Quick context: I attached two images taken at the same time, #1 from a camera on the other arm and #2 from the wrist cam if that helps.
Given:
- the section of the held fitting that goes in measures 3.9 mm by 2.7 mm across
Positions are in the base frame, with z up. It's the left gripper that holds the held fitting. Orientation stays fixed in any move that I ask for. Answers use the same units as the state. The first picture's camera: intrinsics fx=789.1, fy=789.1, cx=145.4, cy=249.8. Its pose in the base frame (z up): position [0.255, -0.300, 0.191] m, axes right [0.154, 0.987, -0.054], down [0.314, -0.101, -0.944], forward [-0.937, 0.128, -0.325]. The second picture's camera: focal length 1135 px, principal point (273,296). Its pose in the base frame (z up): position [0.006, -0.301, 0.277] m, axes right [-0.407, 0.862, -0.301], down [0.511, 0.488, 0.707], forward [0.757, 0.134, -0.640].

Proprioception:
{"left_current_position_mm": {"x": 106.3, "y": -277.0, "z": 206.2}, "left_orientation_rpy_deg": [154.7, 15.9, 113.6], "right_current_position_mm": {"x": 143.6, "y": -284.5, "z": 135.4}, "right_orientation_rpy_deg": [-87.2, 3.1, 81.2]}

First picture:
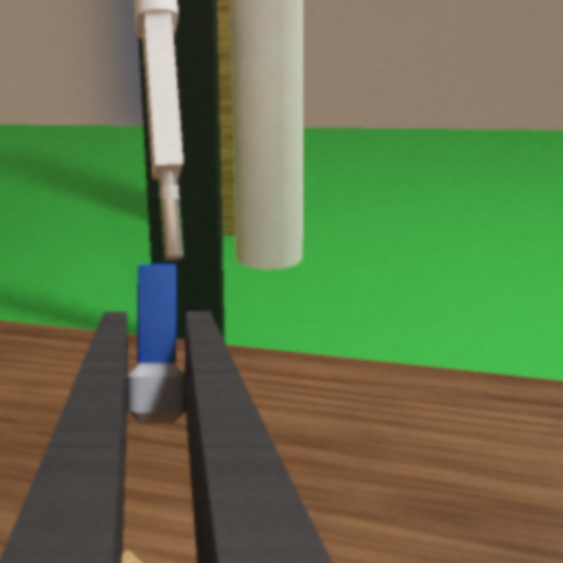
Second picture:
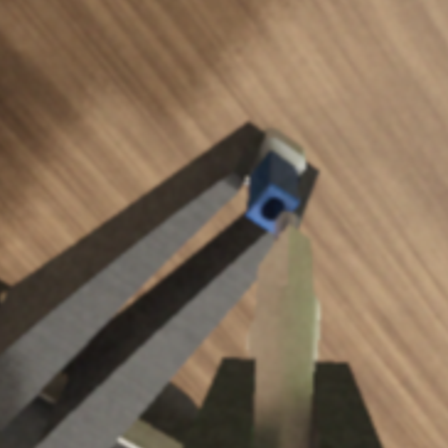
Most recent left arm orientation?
[154.7, 15.9, 113.6]
